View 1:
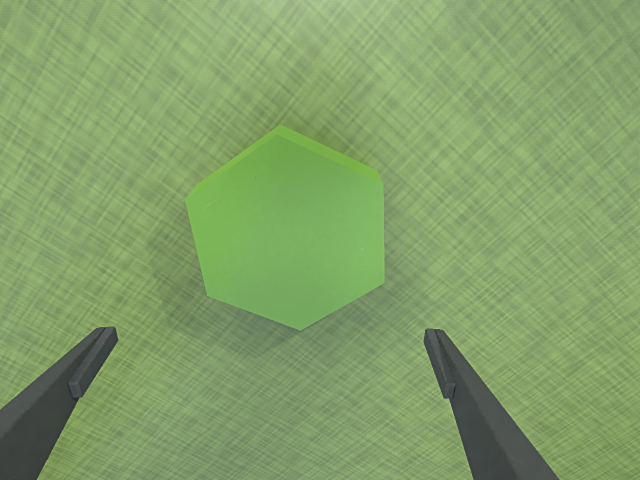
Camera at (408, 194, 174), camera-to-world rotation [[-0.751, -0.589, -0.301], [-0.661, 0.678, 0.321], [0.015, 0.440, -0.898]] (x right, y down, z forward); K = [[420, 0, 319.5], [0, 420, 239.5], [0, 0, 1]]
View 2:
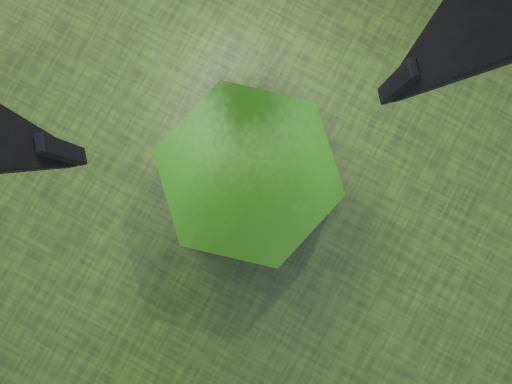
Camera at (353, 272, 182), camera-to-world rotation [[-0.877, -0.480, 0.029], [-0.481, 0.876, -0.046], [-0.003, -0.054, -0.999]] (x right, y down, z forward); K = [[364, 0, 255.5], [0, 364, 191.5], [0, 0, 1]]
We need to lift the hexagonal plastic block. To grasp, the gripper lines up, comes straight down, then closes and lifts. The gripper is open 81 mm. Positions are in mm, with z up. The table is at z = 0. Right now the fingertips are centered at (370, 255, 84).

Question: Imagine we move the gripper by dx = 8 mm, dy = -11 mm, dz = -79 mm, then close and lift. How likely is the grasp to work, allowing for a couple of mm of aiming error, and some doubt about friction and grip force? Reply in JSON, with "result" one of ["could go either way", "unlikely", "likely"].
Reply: {"result": "could go either way"}
